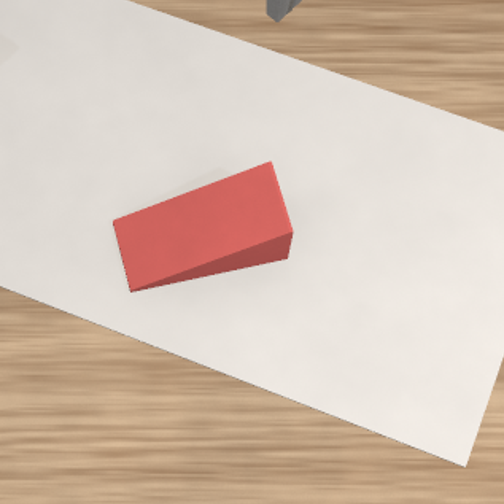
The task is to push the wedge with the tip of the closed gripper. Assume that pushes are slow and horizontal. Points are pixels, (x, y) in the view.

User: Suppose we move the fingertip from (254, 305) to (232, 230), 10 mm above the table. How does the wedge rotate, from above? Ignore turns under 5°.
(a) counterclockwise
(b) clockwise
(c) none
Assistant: a
